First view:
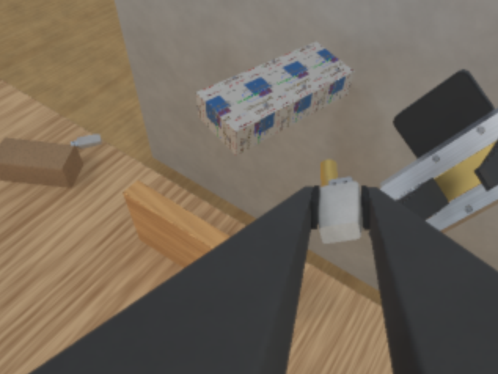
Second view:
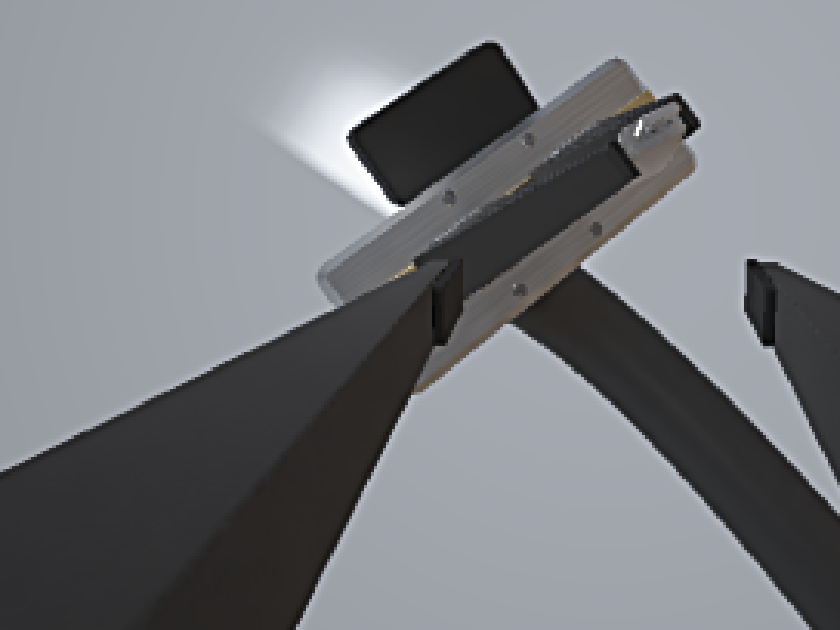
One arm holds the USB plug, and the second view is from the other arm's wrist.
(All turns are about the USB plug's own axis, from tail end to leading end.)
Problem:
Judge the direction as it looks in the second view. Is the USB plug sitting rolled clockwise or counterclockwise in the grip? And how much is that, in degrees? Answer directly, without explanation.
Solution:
clockwise, 11°
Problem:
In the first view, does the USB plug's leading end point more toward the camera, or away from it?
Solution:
away
